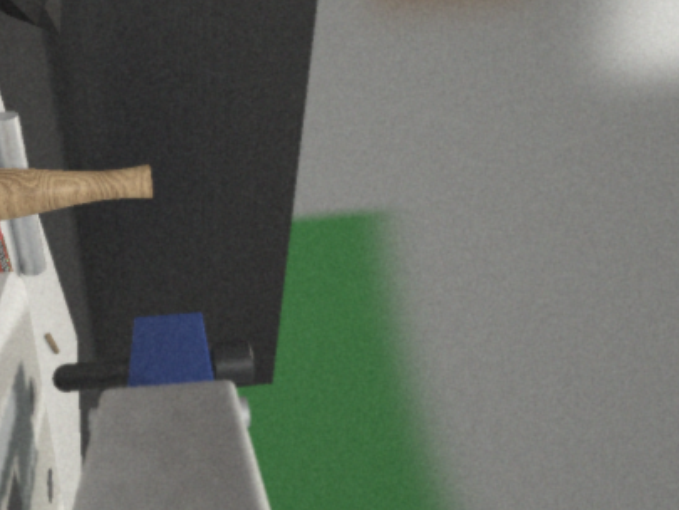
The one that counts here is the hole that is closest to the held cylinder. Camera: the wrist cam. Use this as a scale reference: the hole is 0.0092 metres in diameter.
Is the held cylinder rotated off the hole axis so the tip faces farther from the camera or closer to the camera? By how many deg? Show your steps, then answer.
If it were straight, the held cylinder would be seen about 82° from end-on
It's seen about 80° from end-on
Its back end leans 82 - 80 = 2° closer to the camera, so its tip points farther from the camera
Final answer: 2° farther
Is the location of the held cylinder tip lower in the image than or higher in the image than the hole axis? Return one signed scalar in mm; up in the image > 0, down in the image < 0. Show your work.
Tip at (52, 379), hole at (34, 397)
Gap along the axis ≈ 5.2 mm
Pushed straight in, it lands at (32, 381)
Its miss has a component of 16.3 px up in the image
Scale that way ≈ 3.96 px/mm
Offset = 16.3 / 3.96 = 4.1 mm
Final answer: 4.1
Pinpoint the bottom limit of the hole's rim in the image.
(34, 416)
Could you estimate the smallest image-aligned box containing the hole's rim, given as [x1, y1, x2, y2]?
[30, 379, 37, 416]
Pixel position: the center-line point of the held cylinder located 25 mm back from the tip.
(147, 370)
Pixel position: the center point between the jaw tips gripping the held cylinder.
(171, 361)
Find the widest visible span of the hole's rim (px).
37
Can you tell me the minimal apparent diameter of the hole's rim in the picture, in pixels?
6
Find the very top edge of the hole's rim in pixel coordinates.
(33, 379)
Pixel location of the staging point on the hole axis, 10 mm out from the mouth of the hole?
(72, 393)
